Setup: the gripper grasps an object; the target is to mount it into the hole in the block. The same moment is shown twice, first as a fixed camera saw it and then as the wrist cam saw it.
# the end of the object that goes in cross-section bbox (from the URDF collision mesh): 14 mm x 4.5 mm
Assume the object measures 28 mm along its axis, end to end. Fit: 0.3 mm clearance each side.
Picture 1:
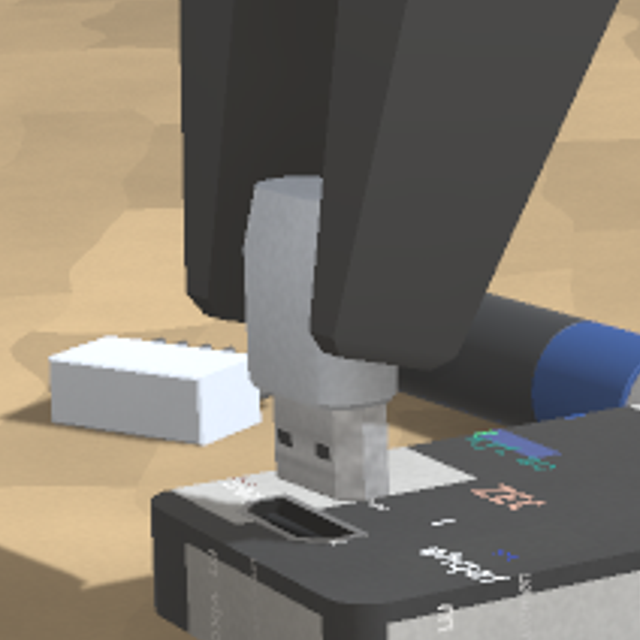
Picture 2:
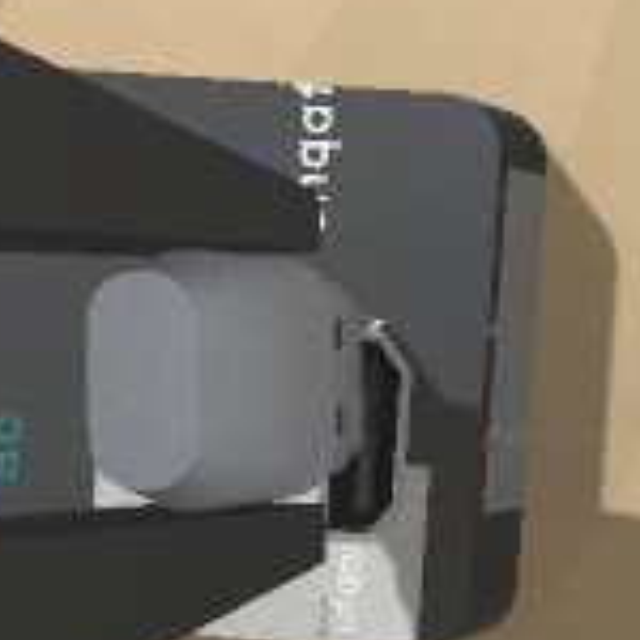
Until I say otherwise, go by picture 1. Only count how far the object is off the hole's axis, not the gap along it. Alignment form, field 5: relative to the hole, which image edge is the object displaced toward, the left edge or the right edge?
Right edge

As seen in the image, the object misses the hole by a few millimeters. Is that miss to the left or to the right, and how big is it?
To the right, 3 mm

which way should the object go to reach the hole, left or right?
left

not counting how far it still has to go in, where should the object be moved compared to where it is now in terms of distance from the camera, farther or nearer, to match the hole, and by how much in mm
farther, 4 mm

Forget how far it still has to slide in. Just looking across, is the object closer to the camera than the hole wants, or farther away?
closer
